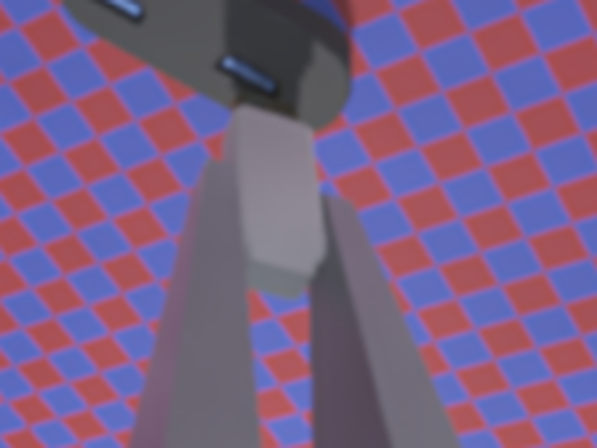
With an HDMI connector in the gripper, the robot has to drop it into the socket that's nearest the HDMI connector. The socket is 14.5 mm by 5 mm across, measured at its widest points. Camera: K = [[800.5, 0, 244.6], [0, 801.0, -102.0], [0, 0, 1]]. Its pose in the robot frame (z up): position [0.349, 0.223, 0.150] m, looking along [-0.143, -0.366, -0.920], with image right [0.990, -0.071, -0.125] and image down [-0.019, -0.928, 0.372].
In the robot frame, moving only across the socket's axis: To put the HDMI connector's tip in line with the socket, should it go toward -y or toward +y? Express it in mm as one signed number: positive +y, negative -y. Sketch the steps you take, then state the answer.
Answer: Move to the right ≈ -4.6 mm, along [0.98, -0.22, 0.00]
Move away from the viewer ≈ -5.5 mm, along [-0.22, -0.98, 0.00]
y: -4.6 × -0.22 + -5.5 × -0.98 = 6.4 mm
Final answer: 6.4
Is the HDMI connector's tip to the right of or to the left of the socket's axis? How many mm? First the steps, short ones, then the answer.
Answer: Leading end at x=265, y=105, socket at x=248, y=76
Gap along the axis ≈ 1.0 mm
Pushed straight in, it lands at x=266, y=102
Its miss has a component of 22.2 px to the right
Scale that way ≈ 4.81 px/mm
Offset = 22.2 / 4.81 = 4.6 mm
Final answer: 4.6 mm right
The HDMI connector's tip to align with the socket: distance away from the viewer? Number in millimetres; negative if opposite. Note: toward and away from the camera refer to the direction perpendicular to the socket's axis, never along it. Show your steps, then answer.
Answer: Leading end at x=265, y=105, socket at x=248, y=76
Gap along the axis ≈ 1.0 mm
Pushed straight in, it lands at x=266, y=102
Its miss has a component of 22.1 px away from the viewer
Scale that way ≈ 3.99 px/mm
Offset = 22.1 / 3.99 = 5.5 mm
Final answer: -5.5
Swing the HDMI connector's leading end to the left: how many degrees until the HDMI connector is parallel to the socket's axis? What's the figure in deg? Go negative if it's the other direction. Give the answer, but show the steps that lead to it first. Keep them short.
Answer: Leading end at x=265, y=105
30 mm back along its center line: x=271, y=209
If it were straight, that would be at x=248, y=210
The difference has a component of 22.2 px to the right
At about 5.78 px/mm, that's 22.2 / 5.78 = 3.8 mm
Its back end leans asin(3.8 / 30) = 7° that way, so its leading end points to the left
Final answer: -7
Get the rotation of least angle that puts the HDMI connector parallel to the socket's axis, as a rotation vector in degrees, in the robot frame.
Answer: [0, -8, 0]
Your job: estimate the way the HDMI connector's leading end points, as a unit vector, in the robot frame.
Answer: [-0.13, -0.01, -0.99]
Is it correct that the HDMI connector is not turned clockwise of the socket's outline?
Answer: Yes
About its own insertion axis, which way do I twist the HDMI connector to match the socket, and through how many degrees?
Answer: Clockwise, through 9 degrees.
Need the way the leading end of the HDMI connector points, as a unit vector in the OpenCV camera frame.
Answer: [-0.01, -0.36, 0.93]
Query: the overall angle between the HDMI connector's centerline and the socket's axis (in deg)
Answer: 8
